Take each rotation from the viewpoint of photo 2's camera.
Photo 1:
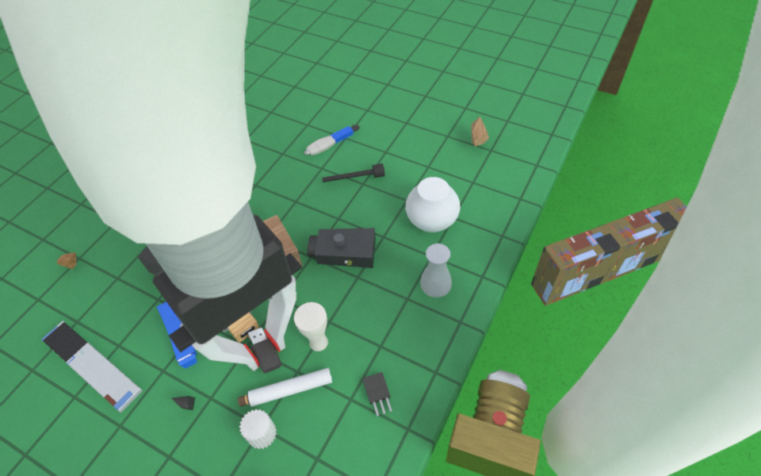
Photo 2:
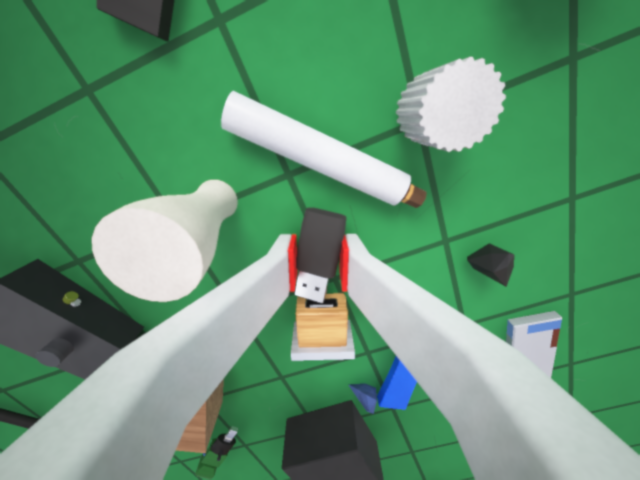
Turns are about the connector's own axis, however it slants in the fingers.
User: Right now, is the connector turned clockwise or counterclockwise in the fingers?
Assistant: clockwise
